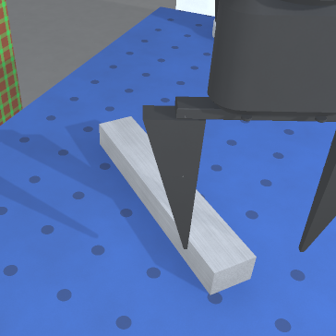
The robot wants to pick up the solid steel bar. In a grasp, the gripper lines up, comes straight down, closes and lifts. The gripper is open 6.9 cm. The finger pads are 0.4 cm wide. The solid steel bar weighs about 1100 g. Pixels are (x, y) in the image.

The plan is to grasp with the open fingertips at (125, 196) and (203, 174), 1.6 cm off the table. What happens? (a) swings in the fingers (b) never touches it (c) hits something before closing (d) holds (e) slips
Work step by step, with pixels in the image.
Way in: clear.
The fingers overlap it by 0.6 cm from their tips.
Width at the pads: 3.1 cm
Once gripped, the pads press on it head-on.
Weight: about 1100 g
Center of mass: (163, 189), 0.1 cm horizontally from the middle of where it's gripped
The pads can hold that.
Answer: d
